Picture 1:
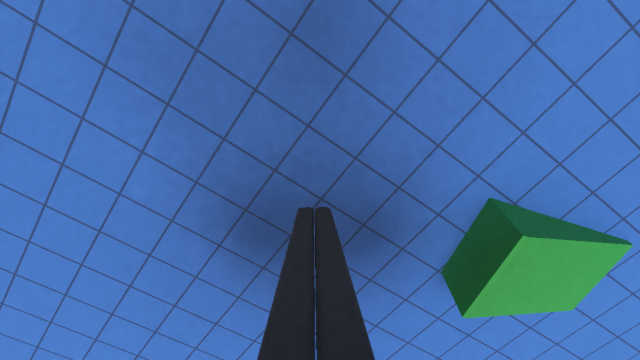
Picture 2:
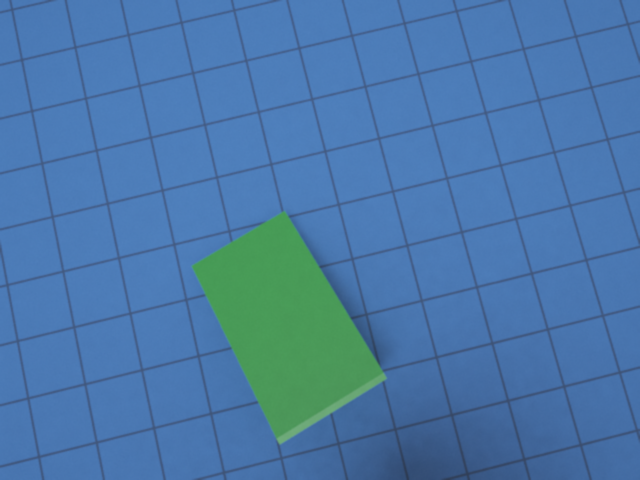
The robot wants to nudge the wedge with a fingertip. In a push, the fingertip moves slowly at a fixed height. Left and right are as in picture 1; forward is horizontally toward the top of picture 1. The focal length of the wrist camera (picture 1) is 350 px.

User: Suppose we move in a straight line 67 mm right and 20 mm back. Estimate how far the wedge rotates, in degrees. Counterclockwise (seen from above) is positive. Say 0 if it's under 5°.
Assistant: 0

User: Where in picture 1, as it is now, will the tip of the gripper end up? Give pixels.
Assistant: [504, 266]

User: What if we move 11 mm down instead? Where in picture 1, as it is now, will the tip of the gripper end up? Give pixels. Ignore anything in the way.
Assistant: [314, 203]

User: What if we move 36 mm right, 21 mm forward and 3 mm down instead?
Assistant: [433, 155]

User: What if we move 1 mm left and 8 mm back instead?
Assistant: [312, 239]

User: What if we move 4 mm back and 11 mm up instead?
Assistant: [314, 251]
